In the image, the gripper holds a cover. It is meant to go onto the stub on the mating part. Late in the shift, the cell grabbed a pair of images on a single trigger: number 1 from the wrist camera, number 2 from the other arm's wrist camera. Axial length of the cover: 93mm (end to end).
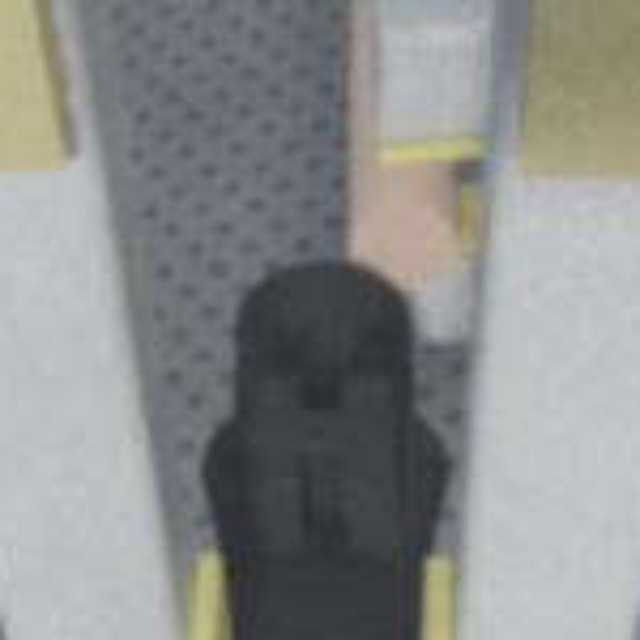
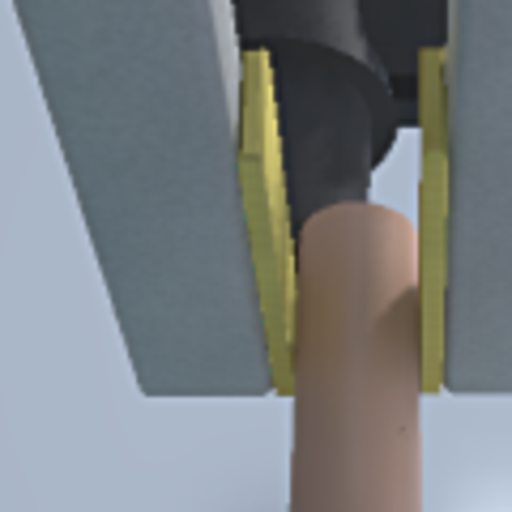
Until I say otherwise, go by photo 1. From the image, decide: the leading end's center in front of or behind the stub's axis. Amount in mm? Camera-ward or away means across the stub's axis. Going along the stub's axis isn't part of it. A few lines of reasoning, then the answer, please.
Photo 1: leading end at x=323, y=331, stub at x=403, y=248
Photo 2: leading end at x=272, y=276, stub at x=359, y=240
Let g be the gap along the axis, d the offset away from photo 1's camera, and s the offset to the right in photo 1
s ≈ -8.9 mm
In photo 1 it looks 8.8 mm out along the axis: 0.65 g + 0.76 d + 0.03 s = 8.8
In photo 2 it looks -9.2 mm across the axis (right is positive): -1.0 d - 0.05 s = -9.2
Solving: g = 2.7 mm, d = 9.6 mm
Final answer: Behind, 9.6 mm

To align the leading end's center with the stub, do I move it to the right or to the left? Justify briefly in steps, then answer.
Leading end at x=323, y=331, stub at x=403, y=248
Gap along the axis ≈ 2.7 mm
Pushed straight on, it lands at x=324, y=314
Its miss has a component of 78.4 px to the left
Scale that way ≈ 8.79 px/mm
Offset = 78.4 / 8.79 = 8.9 mm
Final answer: Right

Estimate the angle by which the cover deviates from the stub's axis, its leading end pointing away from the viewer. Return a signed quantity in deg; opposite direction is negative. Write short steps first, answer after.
If it were straight, the cover would be seen about 43° from end-on
It's seen about 43° from end-on
Its rear end leans 43 - 43 = 0°
Final answer: 0
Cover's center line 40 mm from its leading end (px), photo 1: x=327, y=607
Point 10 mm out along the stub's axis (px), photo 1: x=403, y=312
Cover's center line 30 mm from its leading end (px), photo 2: x=284, y=73
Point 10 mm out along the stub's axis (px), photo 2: x=360, y=168
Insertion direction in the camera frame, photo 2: [0.01, 0.80, -0.60]
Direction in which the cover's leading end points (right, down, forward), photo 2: [0.01, 0.81, -0.58]
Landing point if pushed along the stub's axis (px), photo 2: x=271, y=296
